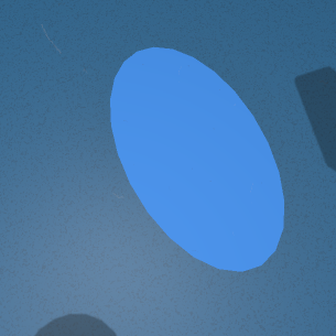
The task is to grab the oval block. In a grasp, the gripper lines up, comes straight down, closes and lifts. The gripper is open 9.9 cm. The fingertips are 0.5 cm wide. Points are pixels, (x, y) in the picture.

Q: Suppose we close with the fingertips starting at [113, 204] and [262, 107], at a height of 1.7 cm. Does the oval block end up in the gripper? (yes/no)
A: yes
